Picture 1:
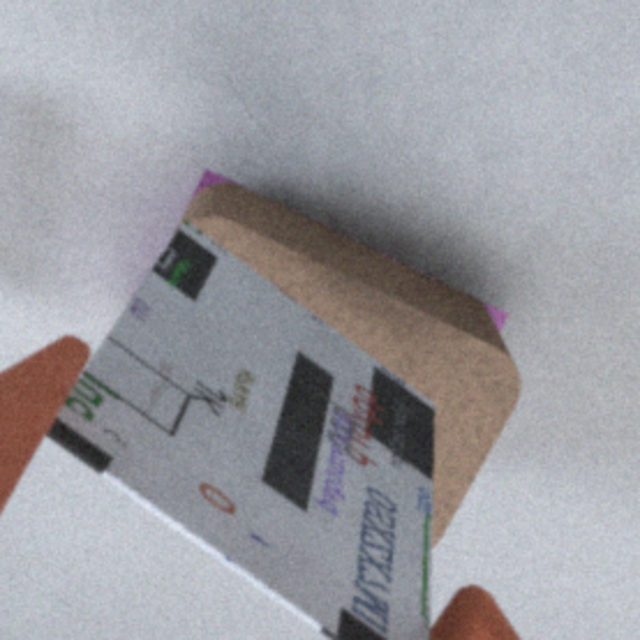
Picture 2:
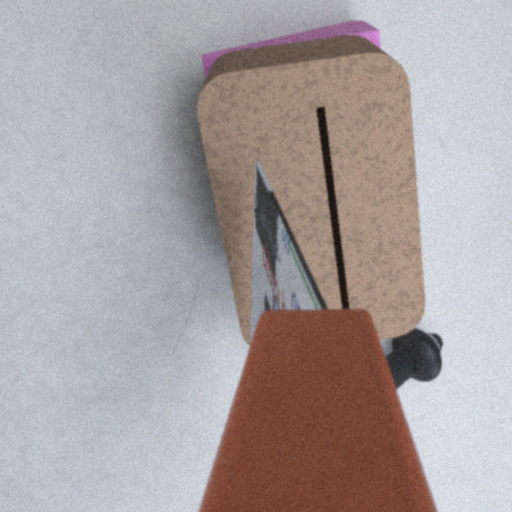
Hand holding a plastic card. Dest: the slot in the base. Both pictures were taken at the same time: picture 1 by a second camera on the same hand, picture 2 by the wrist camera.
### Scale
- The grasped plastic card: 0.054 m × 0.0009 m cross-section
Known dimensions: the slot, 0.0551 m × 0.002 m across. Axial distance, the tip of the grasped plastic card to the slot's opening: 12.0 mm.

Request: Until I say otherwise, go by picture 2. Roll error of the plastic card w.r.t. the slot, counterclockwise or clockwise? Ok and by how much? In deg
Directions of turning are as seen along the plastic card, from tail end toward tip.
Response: clockwise, 11°
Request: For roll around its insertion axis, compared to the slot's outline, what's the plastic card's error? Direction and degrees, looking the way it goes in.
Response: Clockwise 11°
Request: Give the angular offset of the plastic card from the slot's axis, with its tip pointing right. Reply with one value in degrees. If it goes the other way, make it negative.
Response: -7
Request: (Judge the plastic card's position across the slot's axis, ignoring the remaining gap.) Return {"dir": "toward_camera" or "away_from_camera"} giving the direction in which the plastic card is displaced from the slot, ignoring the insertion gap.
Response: {"dir": "away_from_camera"}
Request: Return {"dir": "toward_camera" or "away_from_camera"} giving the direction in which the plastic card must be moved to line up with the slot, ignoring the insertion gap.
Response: {"dir": "toward_camera"}
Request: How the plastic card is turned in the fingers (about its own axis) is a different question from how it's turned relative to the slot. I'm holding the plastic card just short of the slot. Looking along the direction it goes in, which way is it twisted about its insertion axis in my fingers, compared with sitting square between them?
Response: Clockwise
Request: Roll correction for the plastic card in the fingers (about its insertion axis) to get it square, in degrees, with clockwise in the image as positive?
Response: -4°
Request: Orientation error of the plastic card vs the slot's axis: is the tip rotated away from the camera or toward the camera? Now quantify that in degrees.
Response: toward, 2°
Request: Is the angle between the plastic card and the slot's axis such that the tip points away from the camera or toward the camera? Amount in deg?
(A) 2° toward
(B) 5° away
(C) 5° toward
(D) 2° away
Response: A
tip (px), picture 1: [309, 313]
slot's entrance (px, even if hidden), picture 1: [288, 404]
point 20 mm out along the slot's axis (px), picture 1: [286, 441]
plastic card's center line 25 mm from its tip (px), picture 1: [294, 368]
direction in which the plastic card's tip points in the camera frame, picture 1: [0.15, -0.32, 0.93]
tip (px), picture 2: [254, 280]
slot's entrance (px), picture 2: [335, 224]
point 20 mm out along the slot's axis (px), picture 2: [345, 257]
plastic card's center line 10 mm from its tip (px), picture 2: [260, 300]
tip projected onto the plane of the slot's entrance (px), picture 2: [253, 259]
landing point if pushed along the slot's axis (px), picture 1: [309, 296]
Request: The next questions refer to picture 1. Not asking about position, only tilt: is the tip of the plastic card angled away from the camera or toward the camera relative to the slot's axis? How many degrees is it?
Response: toward, 5°
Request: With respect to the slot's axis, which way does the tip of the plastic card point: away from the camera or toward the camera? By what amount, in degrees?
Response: toward, 5°
